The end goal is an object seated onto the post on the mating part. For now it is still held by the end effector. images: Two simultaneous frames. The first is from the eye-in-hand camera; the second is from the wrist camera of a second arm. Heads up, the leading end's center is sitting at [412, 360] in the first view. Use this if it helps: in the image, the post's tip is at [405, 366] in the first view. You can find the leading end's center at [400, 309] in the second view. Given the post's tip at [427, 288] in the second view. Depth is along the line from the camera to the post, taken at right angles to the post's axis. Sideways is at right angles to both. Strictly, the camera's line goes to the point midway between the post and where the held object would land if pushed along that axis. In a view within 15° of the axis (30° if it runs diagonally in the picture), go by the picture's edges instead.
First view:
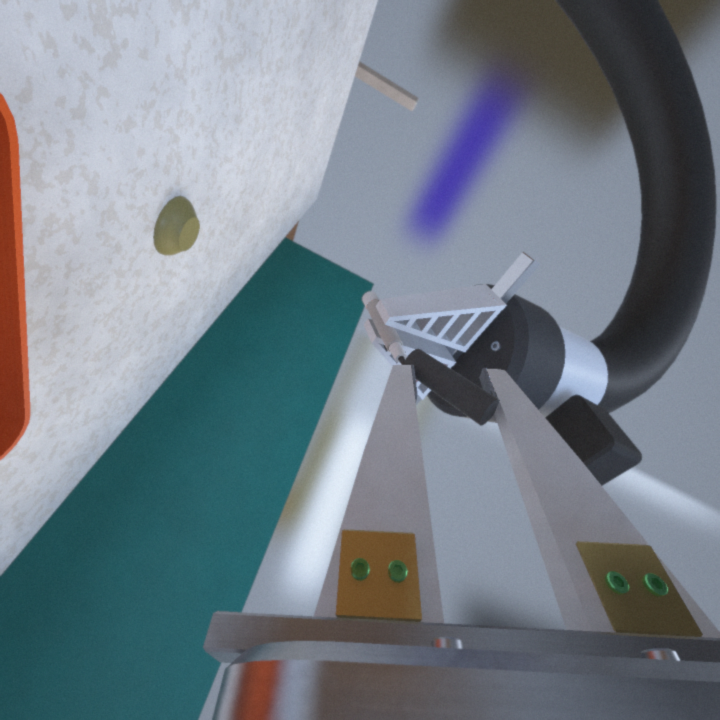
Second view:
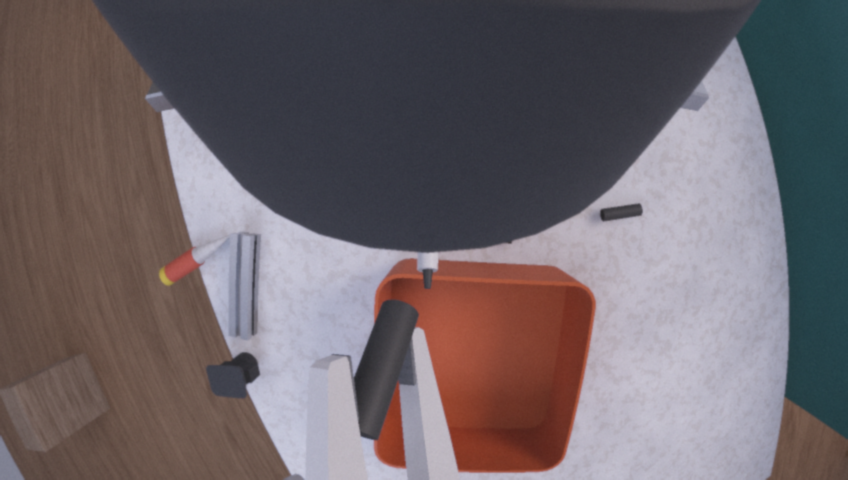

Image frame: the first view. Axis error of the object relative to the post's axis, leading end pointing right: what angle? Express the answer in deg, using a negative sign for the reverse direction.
-23
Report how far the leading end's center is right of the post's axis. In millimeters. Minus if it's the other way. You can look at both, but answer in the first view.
4
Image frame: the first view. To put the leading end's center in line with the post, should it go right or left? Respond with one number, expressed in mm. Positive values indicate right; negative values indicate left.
-4
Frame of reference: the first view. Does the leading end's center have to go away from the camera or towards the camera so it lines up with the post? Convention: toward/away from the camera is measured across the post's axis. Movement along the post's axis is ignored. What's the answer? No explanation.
Away
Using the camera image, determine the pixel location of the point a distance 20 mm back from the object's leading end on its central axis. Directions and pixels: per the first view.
[451, 386]
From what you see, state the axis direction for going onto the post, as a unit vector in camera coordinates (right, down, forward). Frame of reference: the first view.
[-0.26, -0.68, 0.69]
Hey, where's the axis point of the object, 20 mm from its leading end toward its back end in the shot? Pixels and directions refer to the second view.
[377, 374]
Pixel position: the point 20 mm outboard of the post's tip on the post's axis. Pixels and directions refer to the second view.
[427, 362]
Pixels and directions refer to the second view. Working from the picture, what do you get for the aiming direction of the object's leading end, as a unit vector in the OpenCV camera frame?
[0.27, -0.75, 0.60]
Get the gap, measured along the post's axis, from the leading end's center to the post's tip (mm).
5
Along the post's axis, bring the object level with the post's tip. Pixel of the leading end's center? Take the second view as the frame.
[400, 291]
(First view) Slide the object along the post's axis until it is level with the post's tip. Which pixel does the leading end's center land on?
[407, 351]
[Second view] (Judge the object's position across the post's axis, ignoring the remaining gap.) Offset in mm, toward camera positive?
-4 mm
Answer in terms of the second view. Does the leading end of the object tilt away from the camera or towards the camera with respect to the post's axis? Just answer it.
Away
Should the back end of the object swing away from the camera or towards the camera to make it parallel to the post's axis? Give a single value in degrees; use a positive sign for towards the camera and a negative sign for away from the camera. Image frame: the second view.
-18
